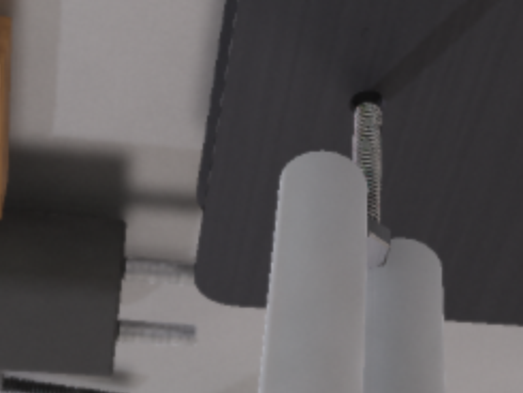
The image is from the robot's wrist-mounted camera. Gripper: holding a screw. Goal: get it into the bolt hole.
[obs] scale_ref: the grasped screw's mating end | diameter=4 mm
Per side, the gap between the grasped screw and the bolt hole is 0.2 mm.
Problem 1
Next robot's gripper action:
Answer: Swing the screw's rear end 4.0° right and 7.2° farther from the camera, pivoting on its leading end. Then push it straight in.
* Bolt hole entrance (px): [367, 103]
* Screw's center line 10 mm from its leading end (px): [367, 156]
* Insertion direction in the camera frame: [-0.08, -0.75, 0.66]
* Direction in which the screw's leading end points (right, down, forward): [-0.01, -0.67, 0.74]
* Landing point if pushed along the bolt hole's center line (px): [367, 104]
